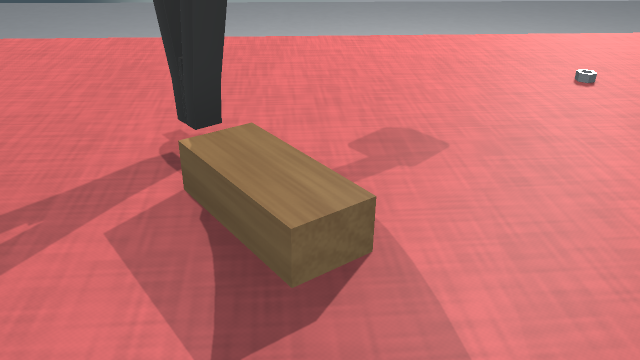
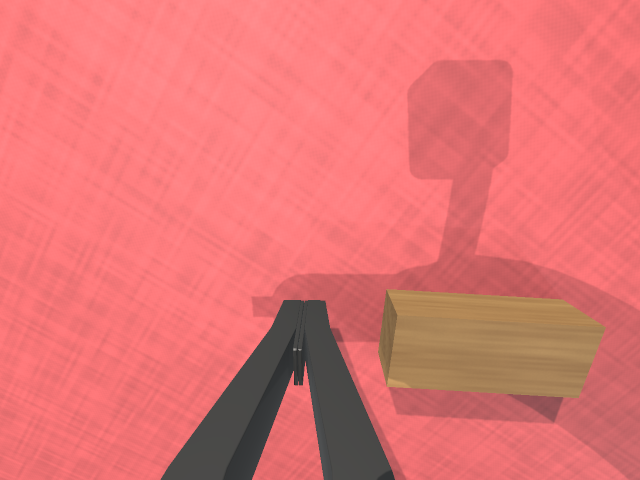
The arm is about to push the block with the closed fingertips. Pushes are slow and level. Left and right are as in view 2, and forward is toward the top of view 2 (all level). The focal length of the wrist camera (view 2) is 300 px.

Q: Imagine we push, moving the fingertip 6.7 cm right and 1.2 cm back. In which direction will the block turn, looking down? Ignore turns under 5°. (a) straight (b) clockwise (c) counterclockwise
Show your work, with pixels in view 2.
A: The push goes from [304, 315] to [442, 338].
In view 2, it goes mostly right.
The center of mass is at [478, 341].
The push's line passes through the center of mass.
Pushing right, through the center of mass, slides it with almost no turn.
Answer: a

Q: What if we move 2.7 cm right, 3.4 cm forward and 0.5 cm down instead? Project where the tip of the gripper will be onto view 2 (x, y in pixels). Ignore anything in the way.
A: [362, 244]
